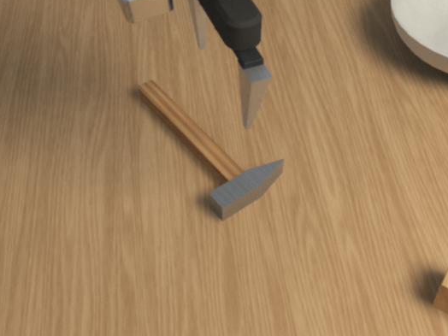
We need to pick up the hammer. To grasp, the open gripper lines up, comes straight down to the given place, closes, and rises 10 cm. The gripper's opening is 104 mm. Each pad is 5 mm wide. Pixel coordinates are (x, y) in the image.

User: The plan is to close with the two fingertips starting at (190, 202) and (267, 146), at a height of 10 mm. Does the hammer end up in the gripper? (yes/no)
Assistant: yes
